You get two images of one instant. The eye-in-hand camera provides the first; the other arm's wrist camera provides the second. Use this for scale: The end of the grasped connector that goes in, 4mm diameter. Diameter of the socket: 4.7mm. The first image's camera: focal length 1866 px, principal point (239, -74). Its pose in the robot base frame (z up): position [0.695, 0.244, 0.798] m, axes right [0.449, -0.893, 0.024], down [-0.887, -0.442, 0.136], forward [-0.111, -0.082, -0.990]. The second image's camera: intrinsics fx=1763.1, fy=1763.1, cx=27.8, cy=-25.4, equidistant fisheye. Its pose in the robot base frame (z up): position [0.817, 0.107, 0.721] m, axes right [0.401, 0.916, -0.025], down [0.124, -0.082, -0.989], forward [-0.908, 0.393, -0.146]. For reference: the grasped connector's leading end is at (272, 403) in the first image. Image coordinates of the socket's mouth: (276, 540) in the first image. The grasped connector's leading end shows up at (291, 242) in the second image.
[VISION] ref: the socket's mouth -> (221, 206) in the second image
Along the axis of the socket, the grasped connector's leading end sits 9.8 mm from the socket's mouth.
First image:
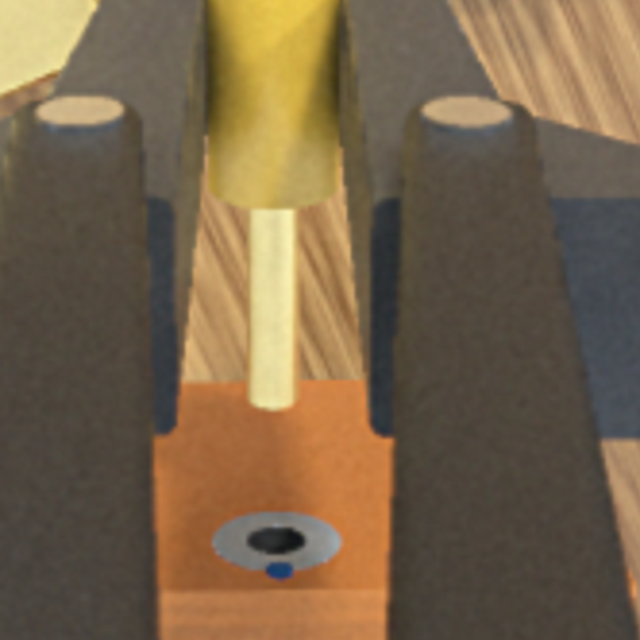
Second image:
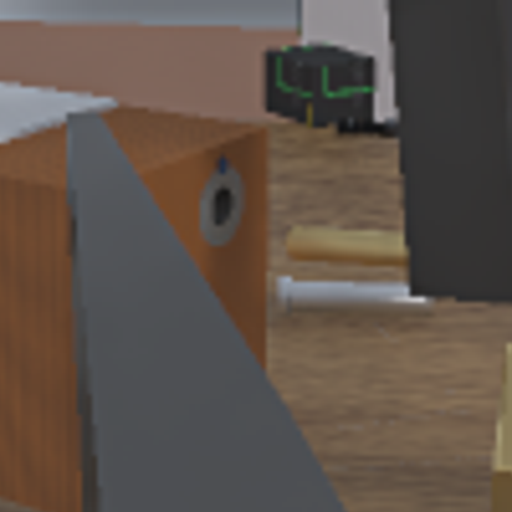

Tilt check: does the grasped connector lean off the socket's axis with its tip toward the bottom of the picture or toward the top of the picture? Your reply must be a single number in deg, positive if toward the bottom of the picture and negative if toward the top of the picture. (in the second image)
5
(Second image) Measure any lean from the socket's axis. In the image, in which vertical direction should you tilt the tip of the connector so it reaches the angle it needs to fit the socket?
Up
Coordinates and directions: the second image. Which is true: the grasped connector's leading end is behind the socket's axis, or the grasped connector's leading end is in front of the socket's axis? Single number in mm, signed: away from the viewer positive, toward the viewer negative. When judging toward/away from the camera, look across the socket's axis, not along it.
1.1
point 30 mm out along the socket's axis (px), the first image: (275, 160)
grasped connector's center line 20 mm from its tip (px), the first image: (273, 160)
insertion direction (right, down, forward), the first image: [0.01, 0.99, 0.14]
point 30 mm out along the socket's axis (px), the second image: (444, 244)
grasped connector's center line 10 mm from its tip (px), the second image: (365, 247)
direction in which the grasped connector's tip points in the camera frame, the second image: [-0.77, 0.02, 0.64]
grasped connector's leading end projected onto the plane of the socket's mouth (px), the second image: (222, 230)
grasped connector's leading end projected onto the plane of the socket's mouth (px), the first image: (273, 523)
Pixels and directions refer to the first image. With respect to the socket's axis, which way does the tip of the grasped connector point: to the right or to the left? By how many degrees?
0°
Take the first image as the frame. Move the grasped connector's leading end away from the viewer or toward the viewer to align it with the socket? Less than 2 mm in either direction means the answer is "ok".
toward
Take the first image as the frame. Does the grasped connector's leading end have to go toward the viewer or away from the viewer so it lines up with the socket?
toward
